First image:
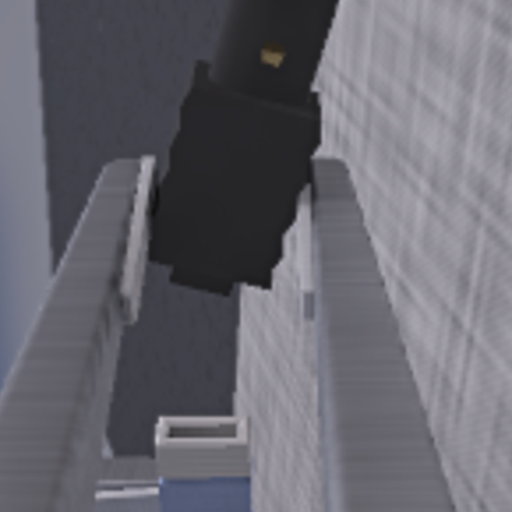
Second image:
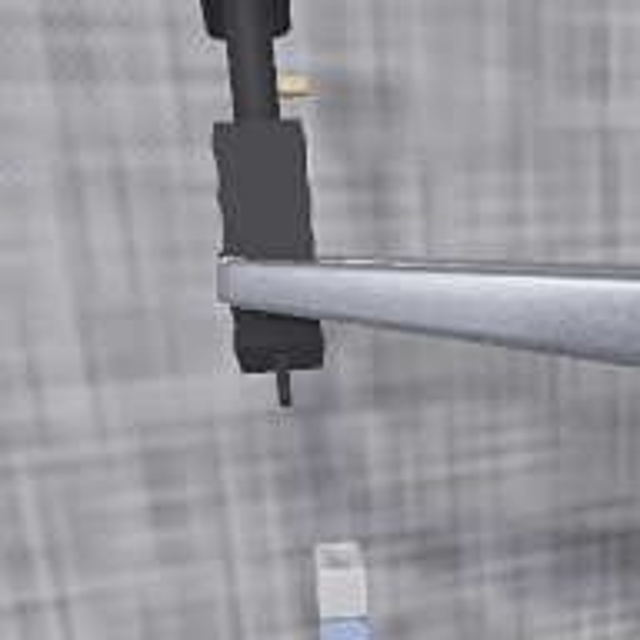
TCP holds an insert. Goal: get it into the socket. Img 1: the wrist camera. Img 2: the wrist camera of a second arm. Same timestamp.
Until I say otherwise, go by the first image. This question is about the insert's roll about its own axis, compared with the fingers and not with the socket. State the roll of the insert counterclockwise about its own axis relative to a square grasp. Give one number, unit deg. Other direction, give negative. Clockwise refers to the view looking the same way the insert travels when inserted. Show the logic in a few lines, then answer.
Across its tip, its midline runs from (170, 280) to (228, 294)
Square in the fingers, that would run from (170, 280) to (228, 294)
So it's rolled about 0°
Final answer: 0
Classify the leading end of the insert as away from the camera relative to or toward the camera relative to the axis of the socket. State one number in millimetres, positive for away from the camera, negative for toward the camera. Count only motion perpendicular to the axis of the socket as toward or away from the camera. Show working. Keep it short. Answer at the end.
The first image: tip at (199, 287), socket at (203, 429)
The second image: tip at (285, 402), socket at (338, 555)
Let g be the gap along the axis, d the offset away from the first image's camera, and s the offset to the right in the first image
s ≈ 0.6 mm
In the first image it looks 18.9 mm out along the axis: 0.76 g + 0.65 d = 18.9
In the second image it looks -5.7 mm across the axis (right is positive): -0.99 d - 0.13 s = -5.7
Solving: g = 20.0 mm, d = 5.7 mm
Final answer: 5.7
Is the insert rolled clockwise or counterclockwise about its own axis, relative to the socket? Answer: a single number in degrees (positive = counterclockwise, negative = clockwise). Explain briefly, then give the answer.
Across its tip, its midline runs from (170, 280) to (228, 294)
Matched to the socket, that would run from (170, 280) to (228, 294)
So it's rolled about 0°
Final answer: 0
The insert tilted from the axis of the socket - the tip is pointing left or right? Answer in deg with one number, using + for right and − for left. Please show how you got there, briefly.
Tip at (199, 287)
30 mm back along its center line: (258, 87)
If it were straight, that would be at (187, 82)
The difference has a component of 70.7 px right
At about 8.12 px/mm, that's 70.7 / 8.12 = 8.7 mm
Its back end leans asin(8.7 / 30) = 17° that way, so its tip points left
Final answer: -17
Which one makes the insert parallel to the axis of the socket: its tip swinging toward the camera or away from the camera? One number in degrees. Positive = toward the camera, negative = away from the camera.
-1
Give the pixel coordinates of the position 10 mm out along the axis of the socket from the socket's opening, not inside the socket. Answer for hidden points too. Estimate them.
(199, 372)
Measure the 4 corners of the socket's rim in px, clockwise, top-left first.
(169, 422), (238, 422), (237, 435), (167, 436)
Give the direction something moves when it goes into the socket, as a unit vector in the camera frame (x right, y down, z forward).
[0.01, 0.87, 0.49]
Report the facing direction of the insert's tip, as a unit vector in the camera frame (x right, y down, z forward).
[-0.28, 0.86, 0.44]
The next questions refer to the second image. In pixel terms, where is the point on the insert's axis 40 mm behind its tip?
(251, 56)
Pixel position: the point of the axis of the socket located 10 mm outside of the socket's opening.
(335, 480)
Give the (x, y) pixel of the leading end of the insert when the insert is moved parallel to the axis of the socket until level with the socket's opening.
(295, 557)
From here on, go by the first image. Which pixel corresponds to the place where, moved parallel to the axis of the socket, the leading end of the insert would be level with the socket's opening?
(206, 402)
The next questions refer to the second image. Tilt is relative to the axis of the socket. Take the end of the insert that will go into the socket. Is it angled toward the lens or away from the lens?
Toward the lens
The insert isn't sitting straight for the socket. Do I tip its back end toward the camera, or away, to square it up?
Toward
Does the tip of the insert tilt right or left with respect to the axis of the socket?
right
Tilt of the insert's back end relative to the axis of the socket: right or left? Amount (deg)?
left, 2 degrees
